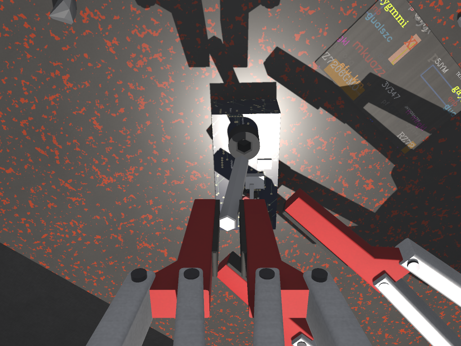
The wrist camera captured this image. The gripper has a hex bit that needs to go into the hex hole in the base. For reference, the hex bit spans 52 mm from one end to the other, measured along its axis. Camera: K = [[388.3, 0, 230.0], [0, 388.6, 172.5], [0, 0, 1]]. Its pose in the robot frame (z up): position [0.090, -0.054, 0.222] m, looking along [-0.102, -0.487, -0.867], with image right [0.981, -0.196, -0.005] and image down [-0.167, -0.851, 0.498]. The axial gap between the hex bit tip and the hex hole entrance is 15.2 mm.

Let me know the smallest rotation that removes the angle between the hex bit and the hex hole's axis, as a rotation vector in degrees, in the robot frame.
[2, 7, 0]

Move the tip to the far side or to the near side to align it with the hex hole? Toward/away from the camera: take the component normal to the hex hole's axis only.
Near side

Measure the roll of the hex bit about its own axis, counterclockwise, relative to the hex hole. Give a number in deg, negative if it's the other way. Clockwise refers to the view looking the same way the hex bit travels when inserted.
-1

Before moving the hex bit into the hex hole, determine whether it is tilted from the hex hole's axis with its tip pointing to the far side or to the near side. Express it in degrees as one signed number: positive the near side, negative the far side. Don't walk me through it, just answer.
-1

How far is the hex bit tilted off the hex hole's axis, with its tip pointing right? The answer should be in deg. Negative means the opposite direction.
7

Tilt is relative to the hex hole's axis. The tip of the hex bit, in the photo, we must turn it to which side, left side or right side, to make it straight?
left

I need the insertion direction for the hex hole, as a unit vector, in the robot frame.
[0.00, 0.00, -1.00]

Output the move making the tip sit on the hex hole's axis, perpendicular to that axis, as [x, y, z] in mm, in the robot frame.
[1.7, 0.9, 0.0]

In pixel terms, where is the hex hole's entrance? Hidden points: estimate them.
(244, 146)

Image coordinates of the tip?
(241, 161)

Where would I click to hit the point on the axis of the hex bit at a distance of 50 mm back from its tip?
(228, 220)

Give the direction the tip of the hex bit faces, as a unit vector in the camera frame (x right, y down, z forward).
[0.13, -0.49, 0.86]

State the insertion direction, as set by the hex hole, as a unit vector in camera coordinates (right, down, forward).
[0.01, -0.50, 0.87]

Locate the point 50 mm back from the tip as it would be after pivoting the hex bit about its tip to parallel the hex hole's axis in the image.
(244, 221)

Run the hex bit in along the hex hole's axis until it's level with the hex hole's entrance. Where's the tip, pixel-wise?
(241, 148)

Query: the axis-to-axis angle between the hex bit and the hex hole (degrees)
7 degrees
